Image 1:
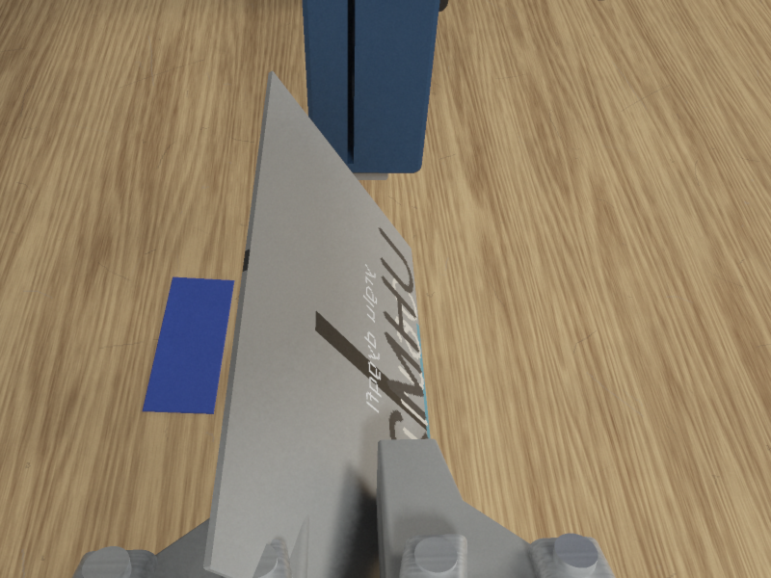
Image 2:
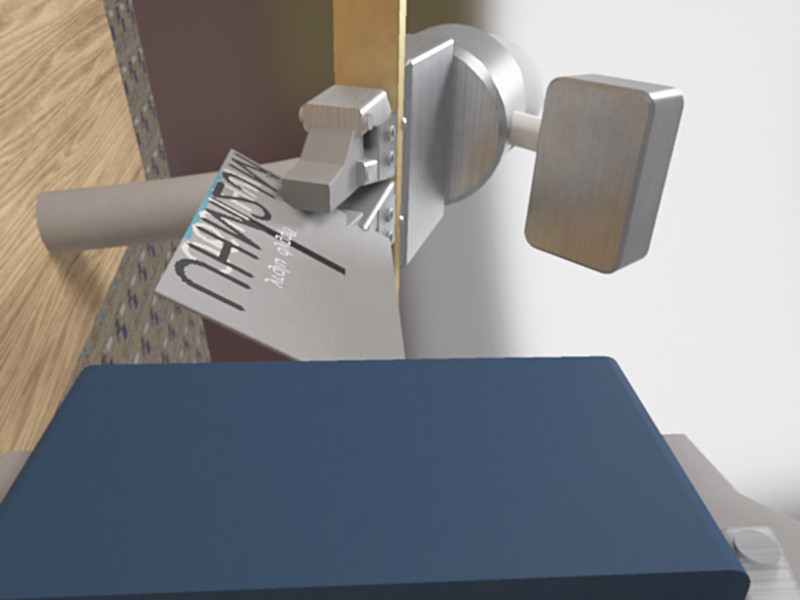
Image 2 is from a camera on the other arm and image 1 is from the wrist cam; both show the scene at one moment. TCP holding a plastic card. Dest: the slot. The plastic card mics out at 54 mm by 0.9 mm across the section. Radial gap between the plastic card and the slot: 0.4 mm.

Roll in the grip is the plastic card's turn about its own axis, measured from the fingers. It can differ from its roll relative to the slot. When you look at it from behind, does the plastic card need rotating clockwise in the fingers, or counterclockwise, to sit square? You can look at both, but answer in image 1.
clockwise
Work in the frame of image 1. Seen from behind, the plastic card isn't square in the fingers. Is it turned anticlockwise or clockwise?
anticlockwise
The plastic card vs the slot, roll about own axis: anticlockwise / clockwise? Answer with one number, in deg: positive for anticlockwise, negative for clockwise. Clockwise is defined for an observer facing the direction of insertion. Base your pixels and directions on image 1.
32
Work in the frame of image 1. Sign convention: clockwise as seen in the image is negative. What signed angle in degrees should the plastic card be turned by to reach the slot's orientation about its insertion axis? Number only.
-32
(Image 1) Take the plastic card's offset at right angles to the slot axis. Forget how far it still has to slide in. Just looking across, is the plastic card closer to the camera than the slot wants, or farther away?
farther away
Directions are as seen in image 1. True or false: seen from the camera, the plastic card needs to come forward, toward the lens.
True
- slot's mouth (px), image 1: (351, 68)
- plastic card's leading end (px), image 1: (349, 172)
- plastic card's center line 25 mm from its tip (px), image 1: (350, 259)
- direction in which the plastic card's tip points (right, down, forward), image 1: [-0.05, -0.76, 0.65]
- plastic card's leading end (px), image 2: (290, 357)
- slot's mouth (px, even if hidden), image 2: (320, 461)
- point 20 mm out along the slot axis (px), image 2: (325, 382)
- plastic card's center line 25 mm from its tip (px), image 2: (299, 294)
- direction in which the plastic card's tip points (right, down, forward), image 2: [0.06, 0.48, -0.87]
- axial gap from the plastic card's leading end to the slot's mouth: 28.8 mm
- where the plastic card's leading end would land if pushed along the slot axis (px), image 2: (275, 465)
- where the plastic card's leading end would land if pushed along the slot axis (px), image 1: (348, 94)
